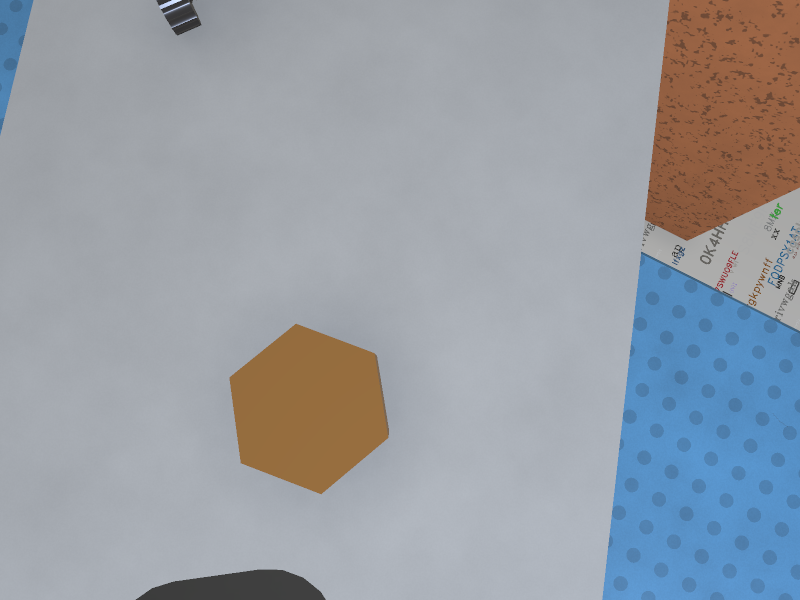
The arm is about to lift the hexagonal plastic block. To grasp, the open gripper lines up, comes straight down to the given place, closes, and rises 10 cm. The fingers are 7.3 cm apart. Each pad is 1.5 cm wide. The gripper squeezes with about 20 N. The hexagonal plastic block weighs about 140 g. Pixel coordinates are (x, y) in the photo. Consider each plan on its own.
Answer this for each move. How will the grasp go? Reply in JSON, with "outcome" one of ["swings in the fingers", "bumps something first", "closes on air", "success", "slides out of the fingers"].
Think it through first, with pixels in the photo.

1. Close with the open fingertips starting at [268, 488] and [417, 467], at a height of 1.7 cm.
Way in: clear.
The fingers overlap it by 2.2 cm from their tips.
They meet a corner or a slope.
That's too steep for friction to hold.
Answer: {"outcome": "slides out of the fingers"}

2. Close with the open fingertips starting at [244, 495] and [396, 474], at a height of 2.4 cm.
Way in: clear.
The fingers overlap it by 1.5 cm from their tips.
They meet a corner or a slope.
That's too steep for friction to hold.
Answer: {"outcome": "slides out of the fingers"}
